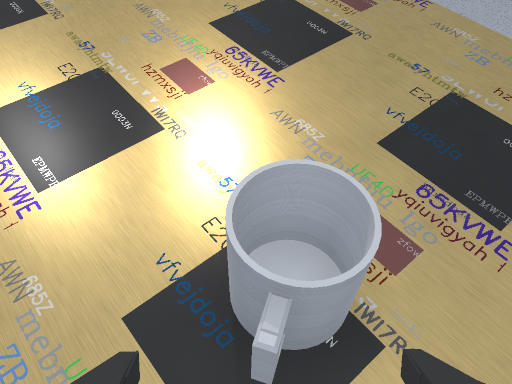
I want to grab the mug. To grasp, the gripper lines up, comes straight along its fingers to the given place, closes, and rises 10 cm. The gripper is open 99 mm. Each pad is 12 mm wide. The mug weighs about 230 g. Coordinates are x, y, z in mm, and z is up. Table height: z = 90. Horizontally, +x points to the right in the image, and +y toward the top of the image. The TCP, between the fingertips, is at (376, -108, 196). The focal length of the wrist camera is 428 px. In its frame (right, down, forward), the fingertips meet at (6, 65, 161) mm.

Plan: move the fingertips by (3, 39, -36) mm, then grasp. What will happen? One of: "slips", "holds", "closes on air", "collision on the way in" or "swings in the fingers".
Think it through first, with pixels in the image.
Open fingertips: (172, 306) and (369, 305)
Their height above the table: 70 mm
Way in: clear.
The fingers overlap it by 15 mm from their tips.
Width at the pads: 16 mm
Once gripped, the pads press on it head-on.
Weight: about 230 g
Center of mass: (292, 271)
The pads can hold that.
Answer: holds
